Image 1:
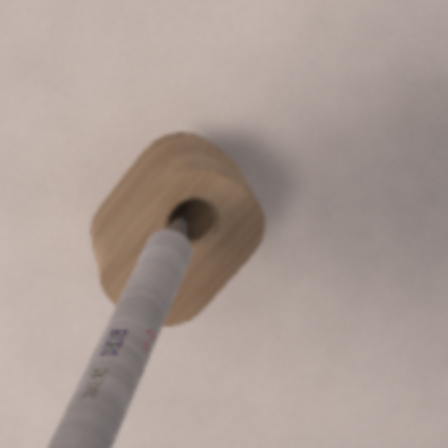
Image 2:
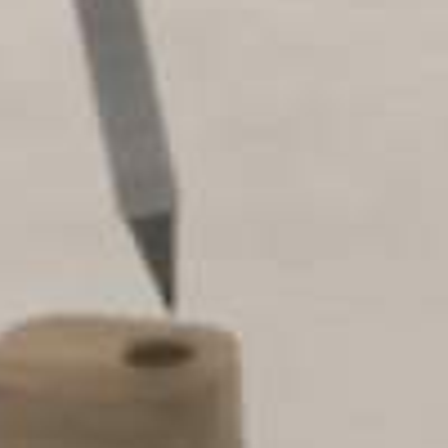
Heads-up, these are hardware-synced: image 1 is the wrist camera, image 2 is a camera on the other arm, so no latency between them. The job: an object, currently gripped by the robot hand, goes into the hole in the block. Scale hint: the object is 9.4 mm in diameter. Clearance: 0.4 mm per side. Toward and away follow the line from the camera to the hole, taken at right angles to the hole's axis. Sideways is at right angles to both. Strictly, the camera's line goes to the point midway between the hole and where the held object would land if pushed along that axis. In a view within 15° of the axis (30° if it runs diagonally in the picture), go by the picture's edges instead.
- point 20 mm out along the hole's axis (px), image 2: (148, 222)
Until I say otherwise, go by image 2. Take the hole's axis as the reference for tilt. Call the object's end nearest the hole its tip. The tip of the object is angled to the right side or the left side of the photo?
It is angled to the right side.
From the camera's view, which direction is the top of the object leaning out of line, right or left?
Left
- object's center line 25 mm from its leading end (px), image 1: (157, 275)
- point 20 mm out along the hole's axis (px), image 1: (209, 263)
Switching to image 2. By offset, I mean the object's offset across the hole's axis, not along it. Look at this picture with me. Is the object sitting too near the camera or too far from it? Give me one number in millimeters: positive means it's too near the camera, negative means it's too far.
-3 mm
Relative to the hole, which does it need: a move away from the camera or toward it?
toward
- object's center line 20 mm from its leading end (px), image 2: (143, 179)
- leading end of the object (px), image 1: (183, 217)
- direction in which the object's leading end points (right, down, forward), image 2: [0.20, 0.97, 0.16]
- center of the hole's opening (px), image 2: (157, 351)
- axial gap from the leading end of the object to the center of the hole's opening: 4 mm
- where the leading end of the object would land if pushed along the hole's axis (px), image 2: (173, 340)
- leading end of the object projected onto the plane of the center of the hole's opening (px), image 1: (180, 209)
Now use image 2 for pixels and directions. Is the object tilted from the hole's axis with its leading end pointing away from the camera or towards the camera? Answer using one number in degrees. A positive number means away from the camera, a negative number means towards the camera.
-19.8
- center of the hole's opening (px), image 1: (192, 222)
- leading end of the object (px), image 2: (172, 314)
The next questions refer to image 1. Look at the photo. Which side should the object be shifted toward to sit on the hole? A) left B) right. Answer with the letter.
B
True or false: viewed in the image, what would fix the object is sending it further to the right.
True
